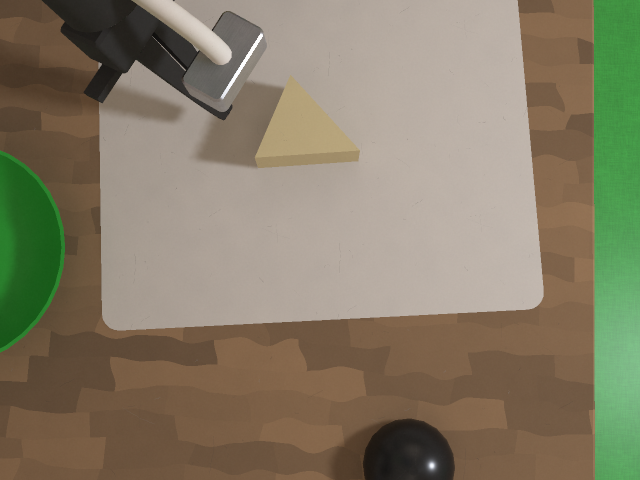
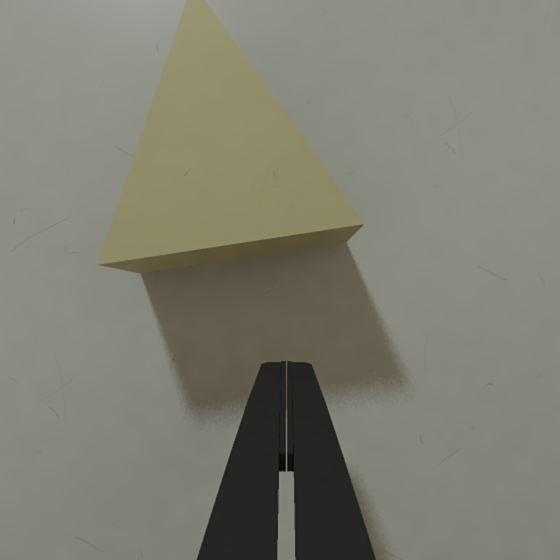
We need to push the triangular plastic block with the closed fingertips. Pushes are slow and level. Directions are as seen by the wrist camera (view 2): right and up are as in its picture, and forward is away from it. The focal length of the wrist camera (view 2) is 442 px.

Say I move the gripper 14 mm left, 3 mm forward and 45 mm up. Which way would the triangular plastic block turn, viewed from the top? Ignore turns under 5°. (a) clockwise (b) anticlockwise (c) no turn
c
